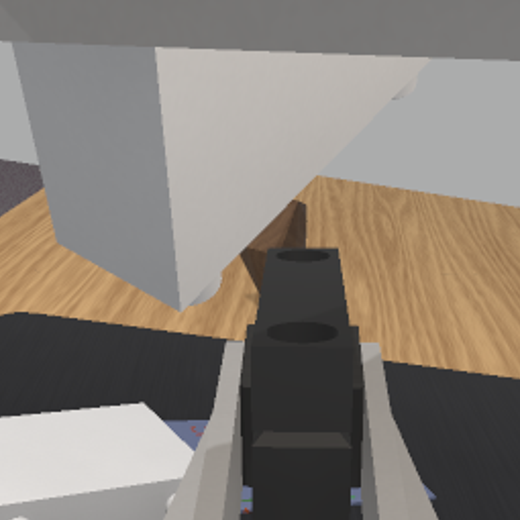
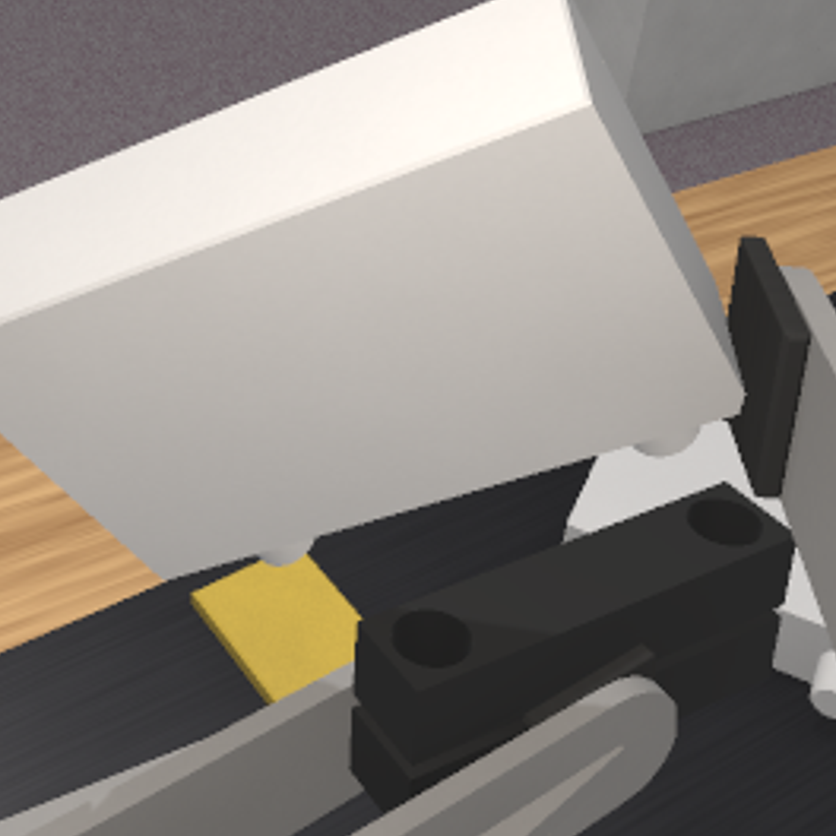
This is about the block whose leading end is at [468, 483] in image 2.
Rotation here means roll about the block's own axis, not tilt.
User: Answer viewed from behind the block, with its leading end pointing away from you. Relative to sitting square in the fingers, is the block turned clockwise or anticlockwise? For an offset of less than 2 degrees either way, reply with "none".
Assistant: Anticlockwise
